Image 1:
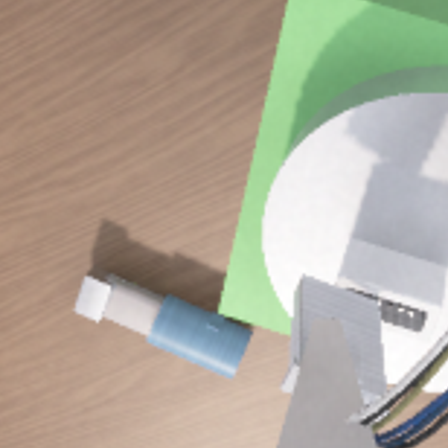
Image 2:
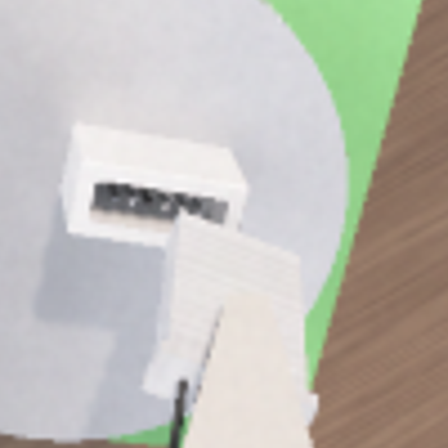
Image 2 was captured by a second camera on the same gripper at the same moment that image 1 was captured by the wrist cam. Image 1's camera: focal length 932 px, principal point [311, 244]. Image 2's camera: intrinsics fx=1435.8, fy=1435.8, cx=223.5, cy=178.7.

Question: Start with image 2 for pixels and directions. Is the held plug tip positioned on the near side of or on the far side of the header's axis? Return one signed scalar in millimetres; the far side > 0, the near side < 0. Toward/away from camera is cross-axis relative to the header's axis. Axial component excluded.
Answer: 6.3

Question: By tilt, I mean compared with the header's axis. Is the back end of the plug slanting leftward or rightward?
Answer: It slants leftward.

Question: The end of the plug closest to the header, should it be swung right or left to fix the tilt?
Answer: It should be swung left.

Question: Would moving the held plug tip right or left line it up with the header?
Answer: Left

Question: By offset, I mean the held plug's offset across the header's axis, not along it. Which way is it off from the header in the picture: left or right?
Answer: Right

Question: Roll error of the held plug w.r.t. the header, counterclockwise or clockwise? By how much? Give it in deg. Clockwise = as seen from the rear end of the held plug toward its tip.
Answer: Clockwise, 9.4 degrees

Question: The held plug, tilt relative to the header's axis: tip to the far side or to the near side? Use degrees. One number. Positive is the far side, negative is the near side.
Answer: -2.2

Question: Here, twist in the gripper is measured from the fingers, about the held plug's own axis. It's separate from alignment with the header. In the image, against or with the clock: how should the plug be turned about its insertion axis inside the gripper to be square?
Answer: against the clock

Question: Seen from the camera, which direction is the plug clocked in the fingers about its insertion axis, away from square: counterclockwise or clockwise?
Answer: clockwise

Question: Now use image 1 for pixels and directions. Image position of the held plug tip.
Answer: [336, 297]

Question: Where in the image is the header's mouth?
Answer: [383, 310]

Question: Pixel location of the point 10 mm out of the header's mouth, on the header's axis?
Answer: [376, 344]

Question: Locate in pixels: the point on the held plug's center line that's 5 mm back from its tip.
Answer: [336, 311]

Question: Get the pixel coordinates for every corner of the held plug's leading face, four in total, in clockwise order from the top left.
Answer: [302, 272], [380, 301], [369, 321], [292, 292]

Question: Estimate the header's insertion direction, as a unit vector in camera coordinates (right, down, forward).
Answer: [0.20, -0.54, 0.82]

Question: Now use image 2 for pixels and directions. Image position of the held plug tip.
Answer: [233, 248]

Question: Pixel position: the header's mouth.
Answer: [159, 210]

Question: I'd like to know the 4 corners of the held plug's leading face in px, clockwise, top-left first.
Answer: [180, 209], [301, 255], [285, 286], [165, 240]

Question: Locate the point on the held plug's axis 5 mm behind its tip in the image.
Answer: [233, 270]

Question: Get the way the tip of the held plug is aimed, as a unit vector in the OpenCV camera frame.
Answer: [0.02, -0.46, 0.89]

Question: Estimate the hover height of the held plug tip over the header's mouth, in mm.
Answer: 3.0 mm

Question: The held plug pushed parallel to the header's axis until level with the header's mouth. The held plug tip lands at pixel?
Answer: [229, 237]

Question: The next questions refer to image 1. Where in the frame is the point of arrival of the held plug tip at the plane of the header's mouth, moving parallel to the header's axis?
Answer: [339, 287]

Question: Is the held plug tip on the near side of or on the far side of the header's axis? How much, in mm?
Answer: Near side, 2.4 mm

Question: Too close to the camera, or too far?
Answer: Too close.
